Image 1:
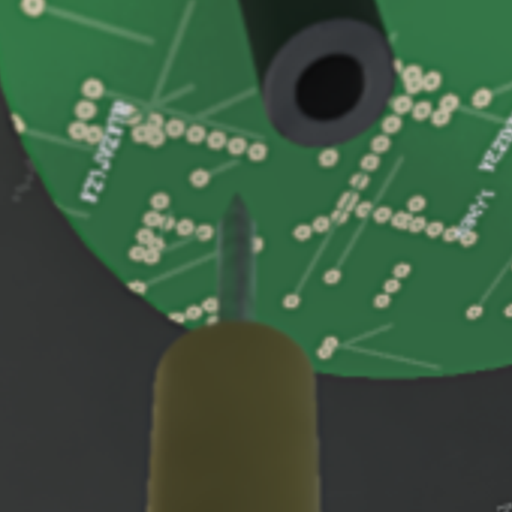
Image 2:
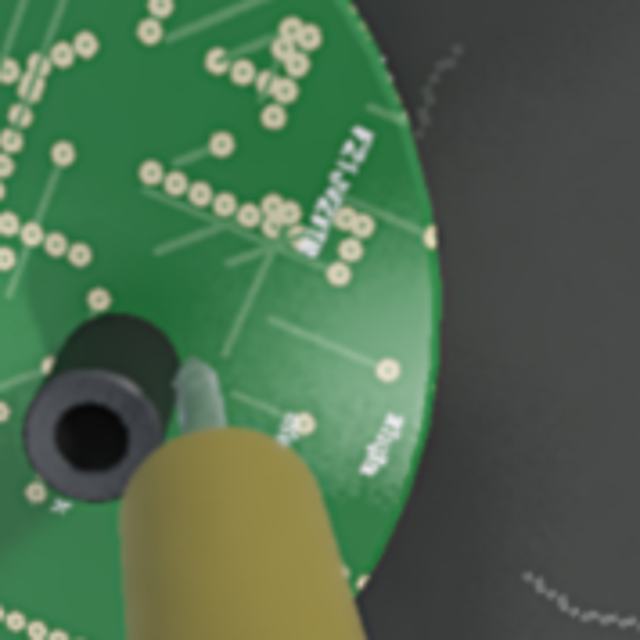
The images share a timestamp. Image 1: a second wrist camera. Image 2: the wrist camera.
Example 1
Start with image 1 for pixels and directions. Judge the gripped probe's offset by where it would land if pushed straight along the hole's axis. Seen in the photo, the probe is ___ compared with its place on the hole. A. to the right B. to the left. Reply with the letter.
B
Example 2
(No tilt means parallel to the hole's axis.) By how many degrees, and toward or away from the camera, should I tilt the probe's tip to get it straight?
8 degrees, toward the camera.
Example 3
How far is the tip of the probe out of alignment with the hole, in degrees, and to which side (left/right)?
7 degrees, right
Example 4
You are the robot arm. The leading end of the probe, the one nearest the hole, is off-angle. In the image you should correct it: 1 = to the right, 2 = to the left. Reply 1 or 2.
2
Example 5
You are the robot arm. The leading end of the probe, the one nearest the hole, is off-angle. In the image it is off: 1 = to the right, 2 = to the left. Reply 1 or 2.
1
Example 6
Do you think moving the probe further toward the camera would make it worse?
No
